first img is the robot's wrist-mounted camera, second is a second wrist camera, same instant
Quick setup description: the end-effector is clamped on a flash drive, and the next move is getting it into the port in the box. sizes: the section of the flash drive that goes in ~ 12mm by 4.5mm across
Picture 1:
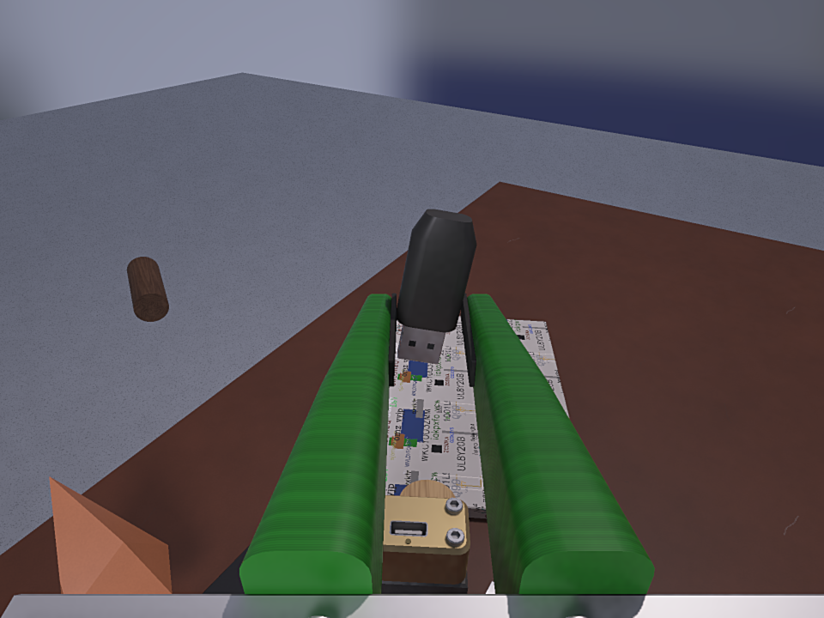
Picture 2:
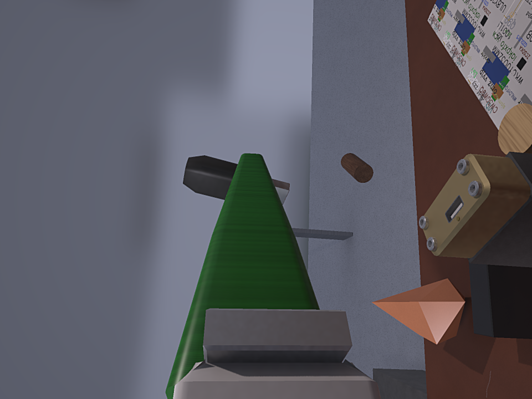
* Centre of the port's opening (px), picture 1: [408, 528]
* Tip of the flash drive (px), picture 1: [417, 357]
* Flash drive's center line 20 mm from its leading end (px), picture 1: [431, 296]
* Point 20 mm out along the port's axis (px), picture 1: [410, 491]
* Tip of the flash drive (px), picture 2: [285, 196]
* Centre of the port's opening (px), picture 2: [454, 209]
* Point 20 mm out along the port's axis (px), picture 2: [412, 205]
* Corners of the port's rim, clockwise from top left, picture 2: [459, 195], [463, 204], [449, 222], [445, 213]
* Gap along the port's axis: 77.3 mm
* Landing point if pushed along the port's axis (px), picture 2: [454, 209]
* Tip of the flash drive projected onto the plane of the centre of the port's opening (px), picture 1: [409, 529]

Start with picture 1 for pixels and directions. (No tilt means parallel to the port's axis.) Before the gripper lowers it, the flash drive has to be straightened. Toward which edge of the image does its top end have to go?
Left

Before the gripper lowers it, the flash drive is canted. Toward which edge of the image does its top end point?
Right

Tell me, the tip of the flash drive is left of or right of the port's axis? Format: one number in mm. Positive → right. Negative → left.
0.1

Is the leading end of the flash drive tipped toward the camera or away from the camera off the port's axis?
Toward

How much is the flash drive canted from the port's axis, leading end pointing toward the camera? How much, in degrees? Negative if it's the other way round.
6

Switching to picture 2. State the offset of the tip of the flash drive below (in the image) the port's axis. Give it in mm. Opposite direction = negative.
0.2
